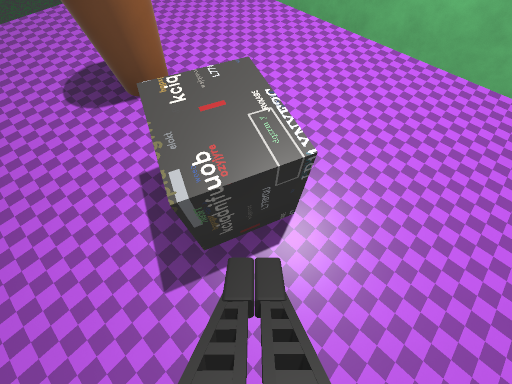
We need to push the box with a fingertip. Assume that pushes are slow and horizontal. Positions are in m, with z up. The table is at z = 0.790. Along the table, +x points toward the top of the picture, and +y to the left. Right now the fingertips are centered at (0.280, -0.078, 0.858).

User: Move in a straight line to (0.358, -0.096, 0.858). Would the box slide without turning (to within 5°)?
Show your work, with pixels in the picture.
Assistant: The push goes from (254, 266) to (286, 125).
In the picture, it goes mostly up.
The center of mass is at (225, 157). Projected to the push's height, it's at (219, 123).
The push's line passes right of the center of mass.
Pushing up, right of the center of mass, turns it counterclockwise.
Answer: No
